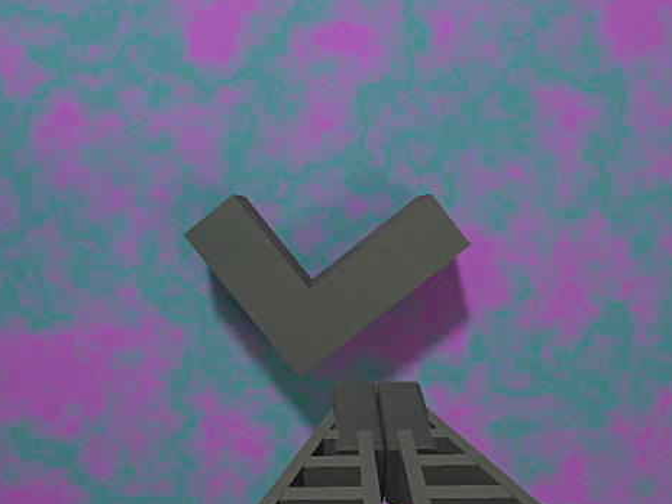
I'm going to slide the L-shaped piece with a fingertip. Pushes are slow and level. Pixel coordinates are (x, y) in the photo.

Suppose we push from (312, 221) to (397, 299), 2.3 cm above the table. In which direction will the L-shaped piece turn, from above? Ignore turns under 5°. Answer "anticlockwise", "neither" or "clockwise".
clockwise
